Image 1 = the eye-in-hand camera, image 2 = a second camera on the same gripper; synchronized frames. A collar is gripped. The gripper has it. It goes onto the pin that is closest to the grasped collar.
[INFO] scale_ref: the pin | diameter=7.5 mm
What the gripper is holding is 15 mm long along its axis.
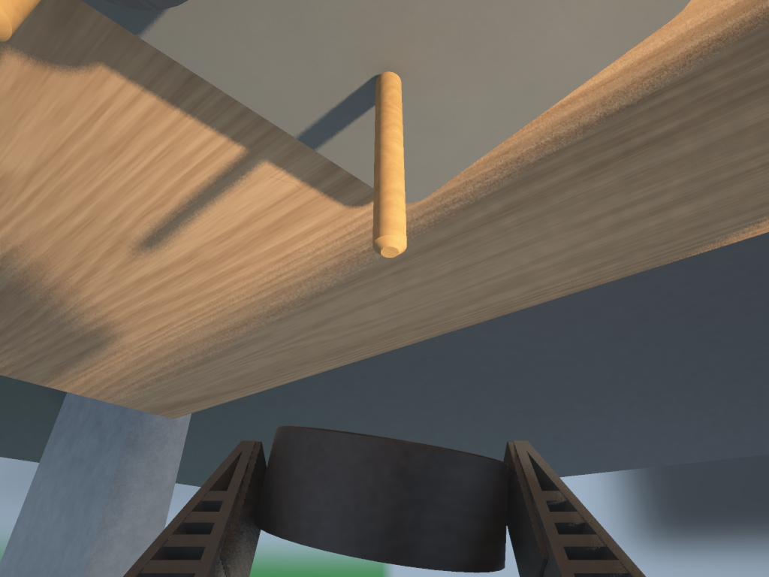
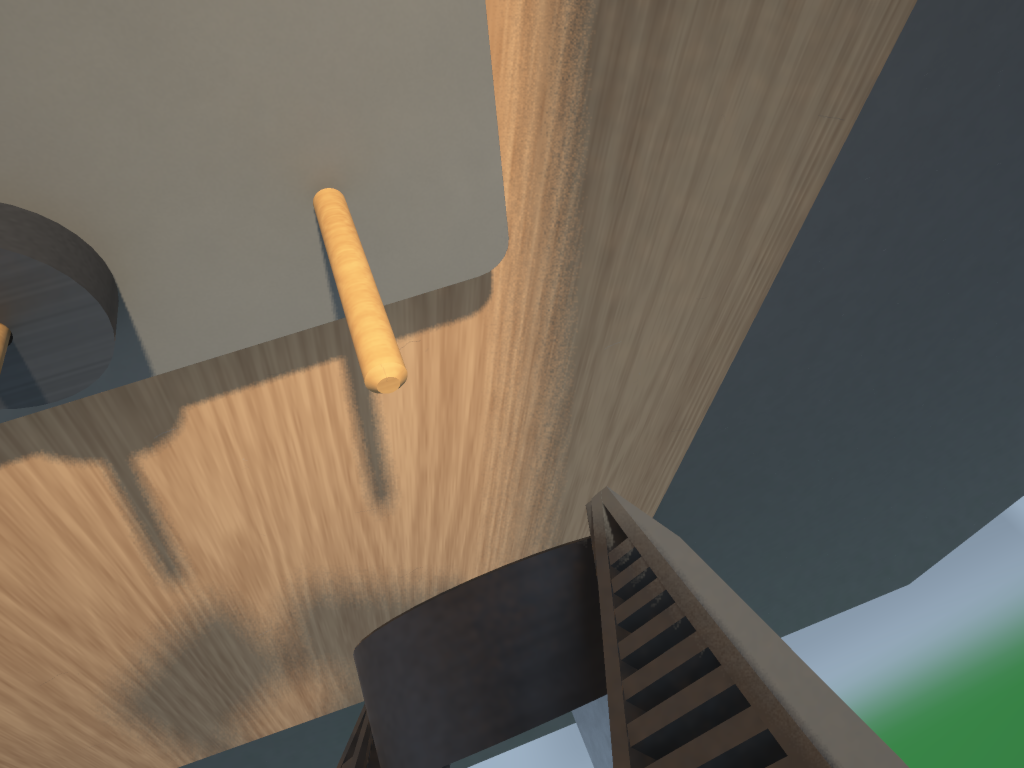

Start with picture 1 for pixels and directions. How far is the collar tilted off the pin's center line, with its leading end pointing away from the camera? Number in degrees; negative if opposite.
-10
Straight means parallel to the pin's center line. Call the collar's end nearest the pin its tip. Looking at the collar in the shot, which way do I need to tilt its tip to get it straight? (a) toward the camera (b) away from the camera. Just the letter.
b
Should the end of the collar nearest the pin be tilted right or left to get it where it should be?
left
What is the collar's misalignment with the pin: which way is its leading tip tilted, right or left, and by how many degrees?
Right, 9 degrees
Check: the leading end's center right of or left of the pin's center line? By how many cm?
Left, 0.01 cm
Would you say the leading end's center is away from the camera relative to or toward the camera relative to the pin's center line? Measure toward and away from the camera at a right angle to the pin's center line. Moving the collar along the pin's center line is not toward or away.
Away
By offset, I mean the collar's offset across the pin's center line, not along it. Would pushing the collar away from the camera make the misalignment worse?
Yes
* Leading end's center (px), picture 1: [390, 447]
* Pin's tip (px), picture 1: [389, 252]
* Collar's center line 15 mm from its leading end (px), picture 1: [378, 537]
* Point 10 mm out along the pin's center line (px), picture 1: [390, 291]
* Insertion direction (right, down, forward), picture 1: [0.00, -0.84, 0.54]
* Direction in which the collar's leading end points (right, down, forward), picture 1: [0.15, -0.91, 0.38]
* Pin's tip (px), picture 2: [388, 385]
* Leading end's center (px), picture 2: [505, 594]
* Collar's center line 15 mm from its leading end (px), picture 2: [547, 707]
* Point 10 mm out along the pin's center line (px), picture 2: [402, 429]
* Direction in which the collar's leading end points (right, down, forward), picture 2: [-0.36, -0.83, 0.43]
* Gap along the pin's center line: 3.87 cm
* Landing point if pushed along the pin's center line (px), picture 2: [431, 398]
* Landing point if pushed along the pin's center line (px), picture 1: [389, 276]
